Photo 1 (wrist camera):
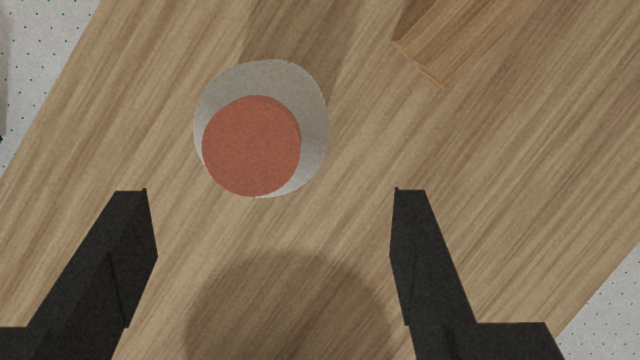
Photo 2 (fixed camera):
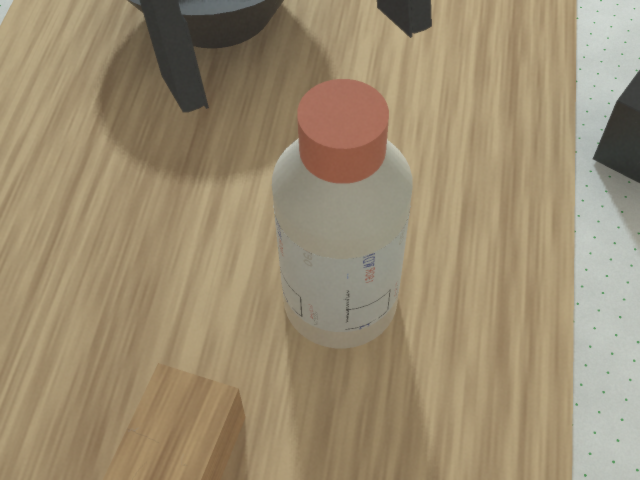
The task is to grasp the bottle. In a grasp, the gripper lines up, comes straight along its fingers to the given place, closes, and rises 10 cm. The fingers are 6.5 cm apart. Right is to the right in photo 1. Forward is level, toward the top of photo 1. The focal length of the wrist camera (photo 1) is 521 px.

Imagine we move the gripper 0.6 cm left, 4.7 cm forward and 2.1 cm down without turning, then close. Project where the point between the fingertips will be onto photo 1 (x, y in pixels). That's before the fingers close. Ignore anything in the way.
(254, 47)

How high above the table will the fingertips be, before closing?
10.5 cm

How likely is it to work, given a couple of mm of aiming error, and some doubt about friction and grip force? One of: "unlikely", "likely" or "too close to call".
unlikely
